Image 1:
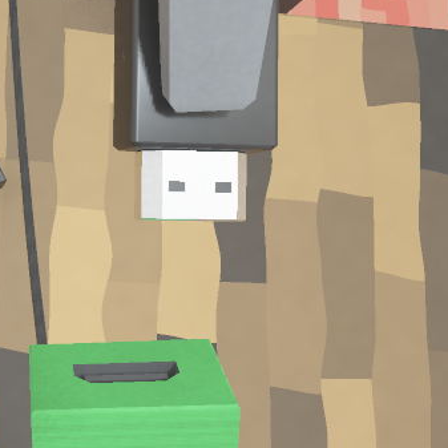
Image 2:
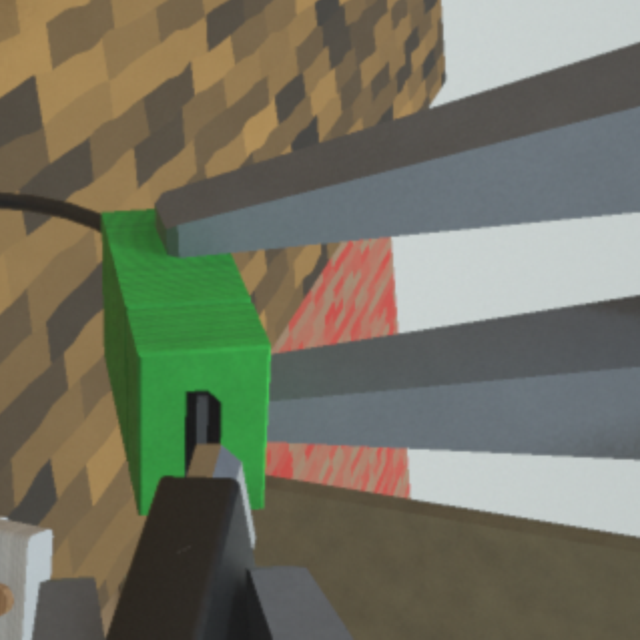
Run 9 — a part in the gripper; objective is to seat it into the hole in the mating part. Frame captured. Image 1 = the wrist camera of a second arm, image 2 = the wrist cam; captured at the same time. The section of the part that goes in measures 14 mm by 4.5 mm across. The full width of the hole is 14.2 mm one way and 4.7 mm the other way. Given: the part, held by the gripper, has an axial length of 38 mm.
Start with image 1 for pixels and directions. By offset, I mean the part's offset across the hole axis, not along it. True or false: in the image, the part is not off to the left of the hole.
True

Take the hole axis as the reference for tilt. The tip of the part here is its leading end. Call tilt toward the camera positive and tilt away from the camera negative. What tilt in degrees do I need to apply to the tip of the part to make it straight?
-21.6°

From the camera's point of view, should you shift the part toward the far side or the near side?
The near side

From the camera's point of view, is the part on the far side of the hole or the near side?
The far side

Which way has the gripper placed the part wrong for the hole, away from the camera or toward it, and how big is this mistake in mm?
Away from the camera, 3.1 mm.
